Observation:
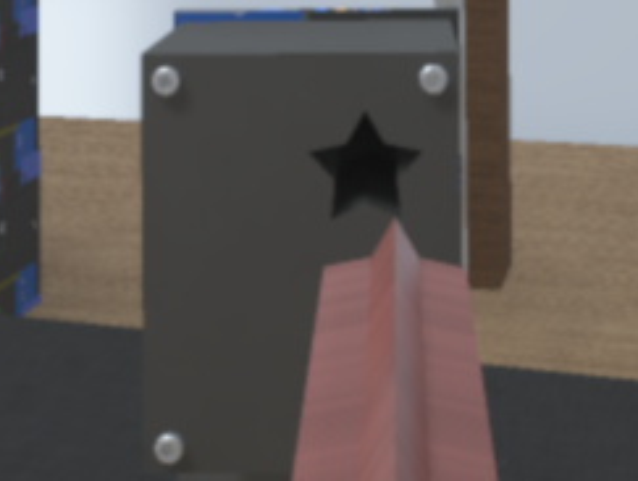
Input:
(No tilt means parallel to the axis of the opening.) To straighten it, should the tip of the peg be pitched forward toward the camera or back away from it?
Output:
The tip should be pitched back away from the camera.
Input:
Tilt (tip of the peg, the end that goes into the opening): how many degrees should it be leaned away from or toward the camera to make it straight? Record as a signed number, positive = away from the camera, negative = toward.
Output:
3°
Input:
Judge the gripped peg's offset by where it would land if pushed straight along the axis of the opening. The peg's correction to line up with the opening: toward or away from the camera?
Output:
Toward
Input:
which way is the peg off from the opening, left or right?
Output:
right
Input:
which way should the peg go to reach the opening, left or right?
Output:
left
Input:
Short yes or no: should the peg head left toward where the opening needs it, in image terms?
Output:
Yes
